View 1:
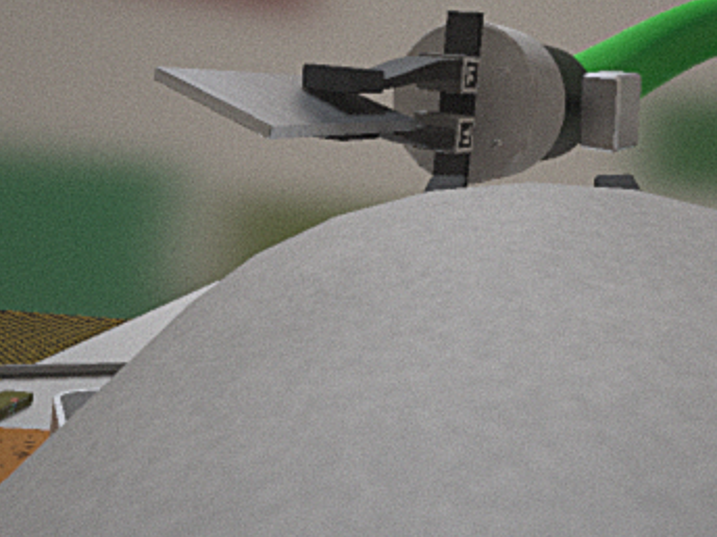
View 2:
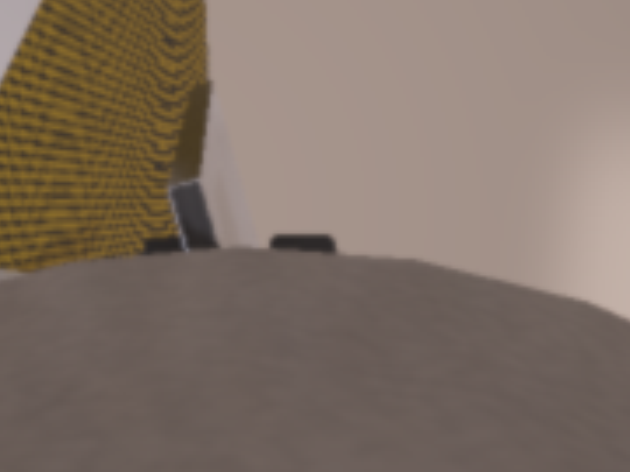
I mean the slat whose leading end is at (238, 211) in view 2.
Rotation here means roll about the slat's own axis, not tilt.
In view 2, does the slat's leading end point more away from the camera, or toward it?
Away
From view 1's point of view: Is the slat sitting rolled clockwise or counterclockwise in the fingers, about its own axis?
Clockwise
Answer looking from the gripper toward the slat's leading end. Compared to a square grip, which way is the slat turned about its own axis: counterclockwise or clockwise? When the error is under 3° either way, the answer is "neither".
Counterclockwise
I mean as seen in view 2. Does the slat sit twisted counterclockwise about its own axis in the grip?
Yes
